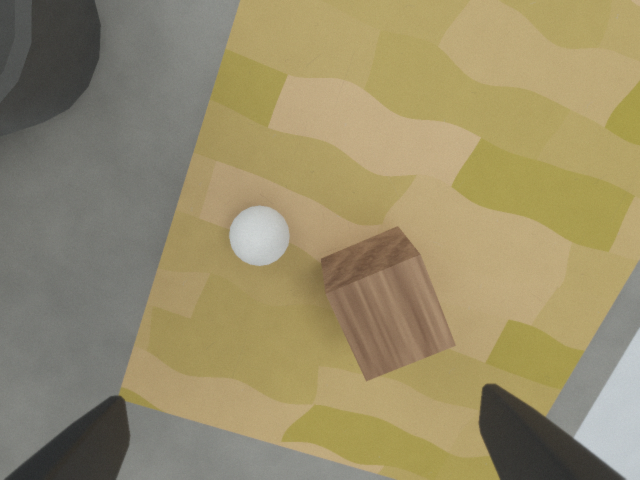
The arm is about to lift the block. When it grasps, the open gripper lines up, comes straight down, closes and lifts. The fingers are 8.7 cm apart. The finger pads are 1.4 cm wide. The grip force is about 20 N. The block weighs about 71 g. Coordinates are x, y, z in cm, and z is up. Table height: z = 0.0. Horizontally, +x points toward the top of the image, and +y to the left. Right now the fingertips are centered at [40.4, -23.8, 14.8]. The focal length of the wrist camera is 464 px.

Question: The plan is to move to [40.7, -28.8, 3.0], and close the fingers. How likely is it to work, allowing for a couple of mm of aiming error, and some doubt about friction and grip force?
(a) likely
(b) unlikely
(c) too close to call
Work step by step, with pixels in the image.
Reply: Open fingertips: [316, 254] and [491, 250]
Their height above the table: 3.0 cm
Way in: clear.
The fingers overlap it by 2.0 cm from their tips.
They meet a corner or a slope.
That's too steep for friction to hold.
Answer: b
